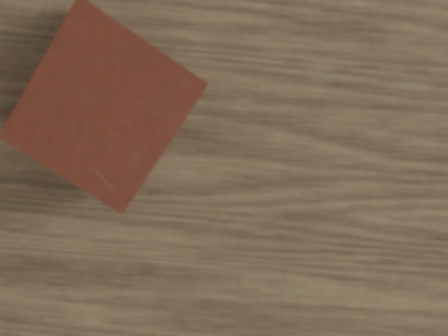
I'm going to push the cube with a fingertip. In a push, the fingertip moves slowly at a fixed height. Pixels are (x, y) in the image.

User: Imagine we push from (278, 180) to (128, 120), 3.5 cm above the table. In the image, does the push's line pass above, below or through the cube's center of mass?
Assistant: Through it

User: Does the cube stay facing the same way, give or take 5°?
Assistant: Yes.
